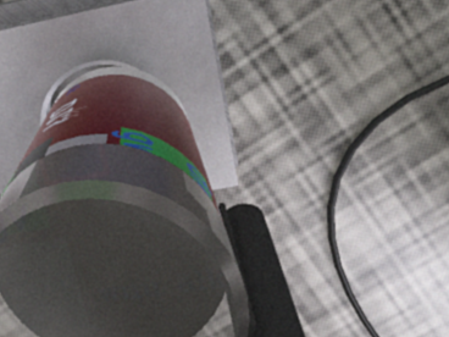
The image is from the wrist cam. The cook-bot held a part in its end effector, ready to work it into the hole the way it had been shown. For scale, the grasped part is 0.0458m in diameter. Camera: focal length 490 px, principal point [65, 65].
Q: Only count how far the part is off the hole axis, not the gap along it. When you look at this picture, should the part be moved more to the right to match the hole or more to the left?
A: left
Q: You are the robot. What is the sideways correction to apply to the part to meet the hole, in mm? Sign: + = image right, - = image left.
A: -4 mm
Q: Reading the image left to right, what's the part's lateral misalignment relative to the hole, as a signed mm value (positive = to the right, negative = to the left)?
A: +4 mm
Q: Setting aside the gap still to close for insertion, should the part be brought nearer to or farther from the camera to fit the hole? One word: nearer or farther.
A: farther
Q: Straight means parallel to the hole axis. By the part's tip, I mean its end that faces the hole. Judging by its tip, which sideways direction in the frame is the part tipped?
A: Right
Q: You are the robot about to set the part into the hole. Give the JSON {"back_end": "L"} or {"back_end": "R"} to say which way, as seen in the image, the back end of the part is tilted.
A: {"back_end": "L"}
